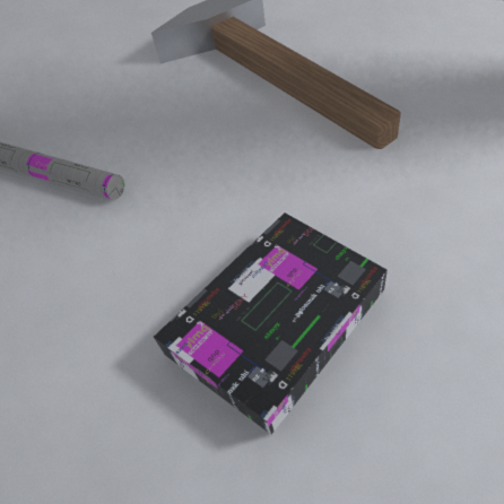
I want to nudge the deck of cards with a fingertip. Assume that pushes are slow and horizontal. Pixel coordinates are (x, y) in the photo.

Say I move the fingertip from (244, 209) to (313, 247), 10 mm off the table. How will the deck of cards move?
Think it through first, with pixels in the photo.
In the photo, it goes mostly right.
The center of mass is at (278, 311).
The push's line passes above the center of mass.
Pushing right, above the center of mass, turns it clockwise.
Answer: It slides, and turns clockwise by about 25° (seen from above).
